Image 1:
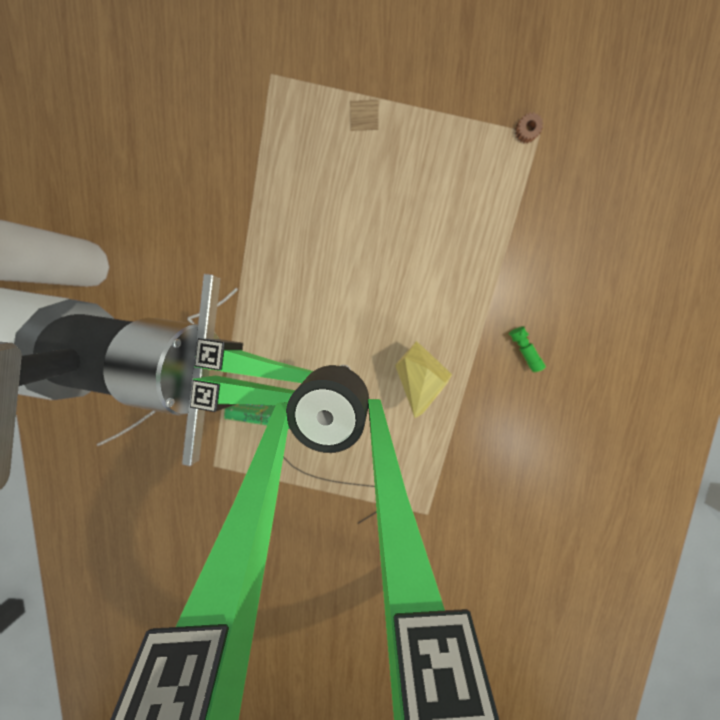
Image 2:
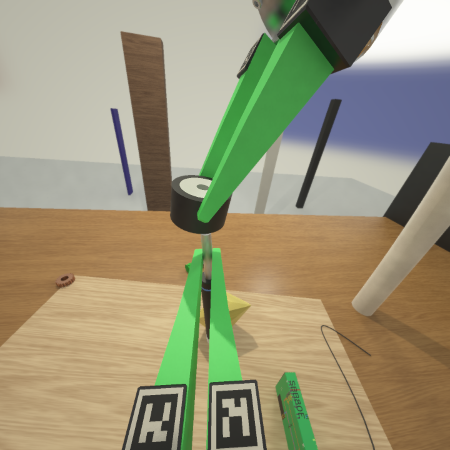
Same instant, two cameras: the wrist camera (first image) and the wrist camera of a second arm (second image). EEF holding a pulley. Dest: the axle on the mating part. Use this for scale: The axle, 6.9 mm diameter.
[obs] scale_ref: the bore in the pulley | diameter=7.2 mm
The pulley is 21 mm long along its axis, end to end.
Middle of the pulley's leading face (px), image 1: x=335, y=397
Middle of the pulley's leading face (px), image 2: x=198, y=217
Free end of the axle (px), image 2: x=205, y=232
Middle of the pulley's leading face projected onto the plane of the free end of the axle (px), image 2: x=199, y=232
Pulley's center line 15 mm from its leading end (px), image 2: x=201, y=196

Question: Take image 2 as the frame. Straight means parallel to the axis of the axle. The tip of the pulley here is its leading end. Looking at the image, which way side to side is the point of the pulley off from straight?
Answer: Left
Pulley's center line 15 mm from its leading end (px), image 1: x=328, y=411
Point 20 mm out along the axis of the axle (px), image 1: x=331, y=410

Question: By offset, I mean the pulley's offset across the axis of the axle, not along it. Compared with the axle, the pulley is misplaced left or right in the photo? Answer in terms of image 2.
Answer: Left
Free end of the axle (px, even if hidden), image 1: x=334, y=400
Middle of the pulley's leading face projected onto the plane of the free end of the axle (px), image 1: x=336, y=393

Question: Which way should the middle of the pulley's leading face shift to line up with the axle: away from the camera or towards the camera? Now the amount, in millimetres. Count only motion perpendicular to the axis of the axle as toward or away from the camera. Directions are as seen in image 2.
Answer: 1.1 mm towards

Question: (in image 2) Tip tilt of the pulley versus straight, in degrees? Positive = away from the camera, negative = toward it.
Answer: +8°

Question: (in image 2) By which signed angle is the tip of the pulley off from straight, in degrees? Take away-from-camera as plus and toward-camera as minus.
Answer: +8°

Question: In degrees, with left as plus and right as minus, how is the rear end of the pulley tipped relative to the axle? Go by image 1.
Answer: +8°

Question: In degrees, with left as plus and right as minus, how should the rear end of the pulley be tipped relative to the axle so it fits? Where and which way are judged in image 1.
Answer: -8°
